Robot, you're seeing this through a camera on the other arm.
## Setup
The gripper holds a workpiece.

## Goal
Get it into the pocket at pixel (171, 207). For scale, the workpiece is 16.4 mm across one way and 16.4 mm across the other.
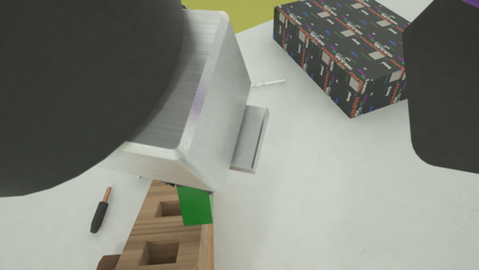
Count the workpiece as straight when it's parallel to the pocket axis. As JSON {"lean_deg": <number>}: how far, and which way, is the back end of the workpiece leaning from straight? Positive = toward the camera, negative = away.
{"lean_deg": 9}
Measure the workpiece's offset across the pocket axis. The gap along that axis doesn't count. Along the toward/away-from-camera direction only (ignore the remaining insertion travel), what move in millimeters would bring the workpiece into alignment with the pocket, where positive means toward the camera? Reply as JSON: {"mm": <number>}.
{"mm": -30.6}
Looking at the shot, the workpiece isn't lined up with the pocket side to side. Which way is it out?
Right
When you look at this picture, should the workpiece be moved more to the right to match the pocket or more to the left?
left
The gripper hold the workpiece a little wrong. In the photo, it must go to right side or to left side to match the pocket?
Left side
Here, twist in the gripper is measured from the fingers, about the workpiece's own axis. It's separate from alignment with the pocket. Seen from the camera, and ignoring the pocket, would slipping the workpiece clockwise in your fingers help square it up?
Yes
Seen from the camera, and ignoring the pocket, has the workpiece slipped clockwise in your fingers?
No
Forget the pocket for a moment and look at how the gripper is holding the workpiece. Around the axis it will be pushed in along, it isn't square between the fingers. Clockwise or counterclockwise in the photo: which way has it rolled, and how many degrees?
counterclockwise, 22 degrees
